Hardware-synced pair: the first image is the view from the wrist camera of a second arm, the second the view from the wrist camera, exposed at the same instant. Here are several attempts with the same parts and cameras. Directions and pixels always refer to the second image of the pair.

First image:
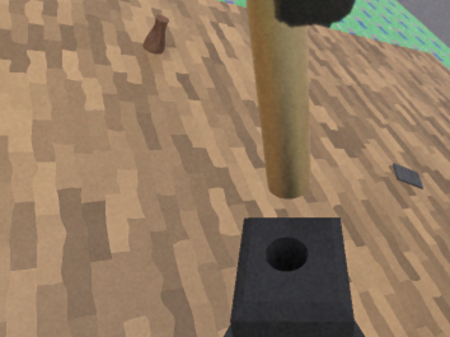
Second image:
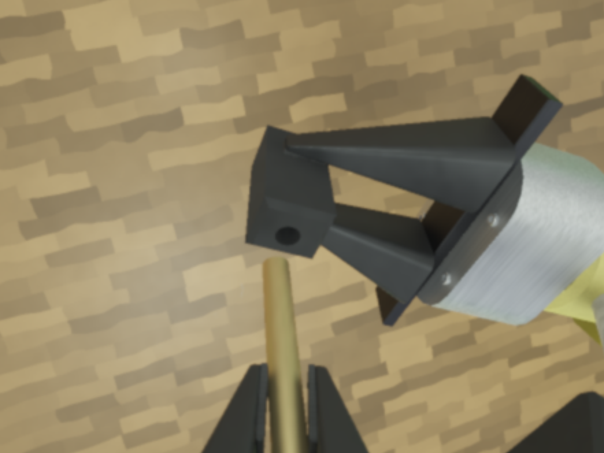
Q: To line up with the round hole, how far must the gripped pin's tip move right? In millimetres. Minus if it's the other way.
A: 4.0
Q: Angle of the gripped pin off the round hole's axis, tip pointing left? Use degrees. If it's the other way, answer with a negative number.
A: 3.7
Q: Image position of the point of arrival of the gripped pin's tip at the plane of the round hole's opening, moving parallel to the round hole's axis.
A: (275, 231)
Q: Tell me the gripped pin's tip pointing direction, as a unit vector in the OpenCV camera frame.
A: [-0.07, -0.61, 0.79]
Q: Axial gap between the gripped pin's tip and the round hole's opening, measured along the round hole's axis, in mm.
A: 14.8 mm

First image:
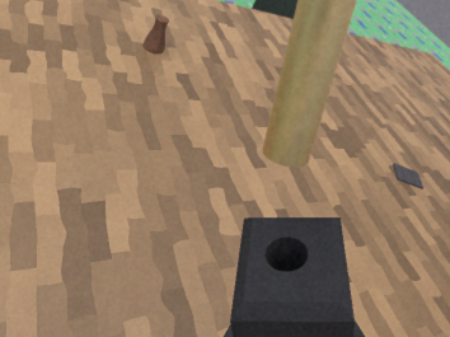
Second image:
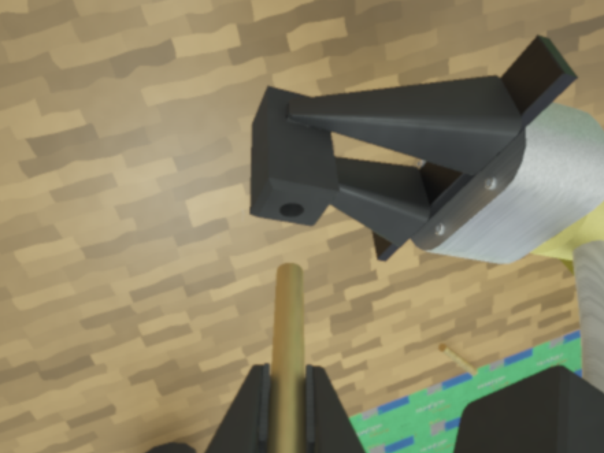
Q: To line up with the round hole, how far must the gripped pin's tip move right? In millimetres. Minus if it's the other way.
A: 1.5
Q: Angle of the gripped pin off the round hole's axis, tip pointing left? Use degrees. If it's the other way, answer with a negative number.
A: -2.7
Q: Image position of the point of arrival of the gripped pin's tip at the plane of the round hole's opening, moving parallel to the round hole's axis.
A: (287, 208)
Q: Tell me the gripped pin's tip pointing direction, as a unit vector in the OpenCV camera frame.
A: [0.03, -0.54, 0.84]
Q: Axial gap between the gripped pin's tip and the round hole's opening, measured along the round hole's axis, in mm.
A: 23.6 mm
